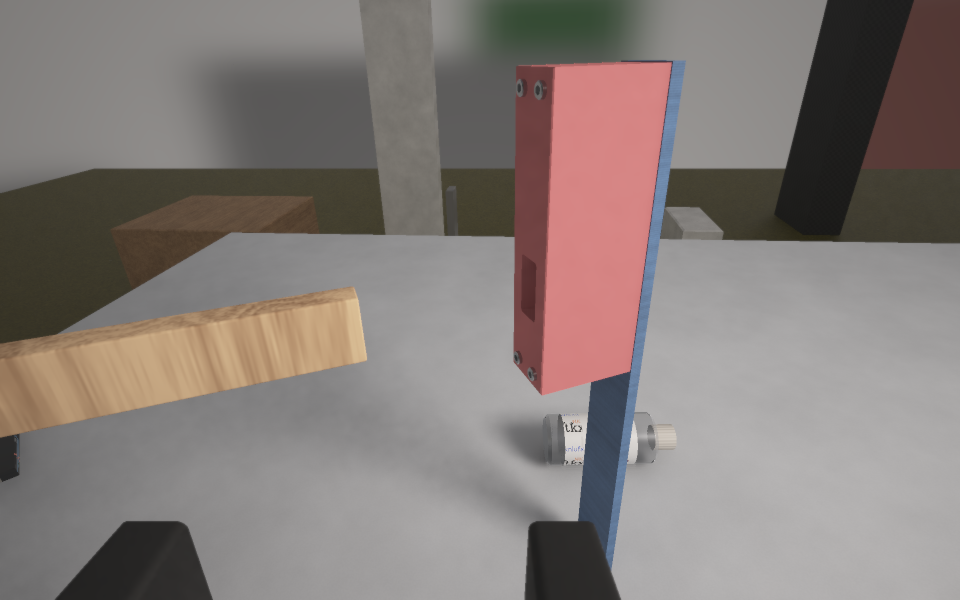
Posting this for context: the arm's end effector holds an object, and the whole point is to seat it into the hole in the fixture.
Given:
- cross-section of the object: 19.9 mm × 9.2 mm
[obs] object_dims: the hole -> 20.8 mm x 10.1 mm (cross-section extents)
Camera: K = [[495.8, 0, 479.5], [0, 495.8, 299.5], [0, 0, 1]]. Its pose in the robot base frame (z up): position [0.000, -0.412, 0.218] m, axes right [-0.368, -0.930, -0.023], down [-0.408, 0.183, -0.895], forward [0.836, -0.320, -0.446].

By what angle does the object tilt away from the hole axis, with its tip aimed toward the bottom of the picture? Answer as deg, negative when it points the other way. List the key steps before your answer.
Tip at [360, 323]
50 mm back along its center line: [159, 361]
If it were straight, that would be at [158, 363]
The difference has a component of 2.2 px toward the top of the picture
At about 4.0 px/mm, that's 2.2 / 4.0 = 0.6 mm
Its rear end leans asin(0.6 / 50) = 1° that way, so its tip points toward the bottom of the picture
=> +1

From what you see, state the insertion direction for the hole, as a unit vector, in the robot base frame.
[0.00, -1.00, 0.00]

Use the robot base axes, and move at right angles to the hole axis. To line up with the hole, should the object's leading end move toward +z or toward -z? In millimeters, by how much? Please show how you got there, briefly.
Move toward the bottom of the picture ≈ -0.6 mm, along [-0.47, 0.00, -0.88]
Move further from the camera ≈ 4.0 mm, along [0.88, 0.00, -0.47]
z: -0.6 × -0.88 + 4.0 × -0.47 = -1.4 mm
=> -z, 1.4 mm

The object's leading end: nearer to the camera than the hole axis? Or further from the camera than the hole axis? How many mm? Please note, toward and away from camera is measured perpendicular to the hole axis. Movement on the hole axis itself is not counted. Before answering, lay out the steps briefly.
Tip at [360, 323], hole at [528, 288]
Gap along the axis ≈ 54.4 mm
Pushed straight in, it lands at [533, 289]
Its miss has a component of 5.2 px nearer to the camera
Scale that way ≈ 1.31 px/mm
Offset = 5.2 / 1.31 = 4.0 mm
=> nearer, 4.0 mm

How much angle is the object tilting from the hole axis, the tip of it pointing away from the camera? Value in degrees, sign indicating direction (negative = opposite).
-1

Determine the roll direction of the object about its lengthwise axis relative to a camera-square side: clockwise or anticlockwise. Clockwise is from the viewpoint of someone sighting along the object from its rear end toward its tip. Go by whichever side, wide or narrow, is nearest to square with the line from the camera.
clockwise
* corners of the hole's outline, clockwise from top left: [521, 253], [536, 264], [534, 323], [521, 310]
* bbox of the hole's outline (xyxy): [521, 253, 536, 323]
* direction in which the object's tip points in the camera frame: [0.94, -0.17, 0.30]
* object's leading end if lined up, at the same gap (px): [359, 321]
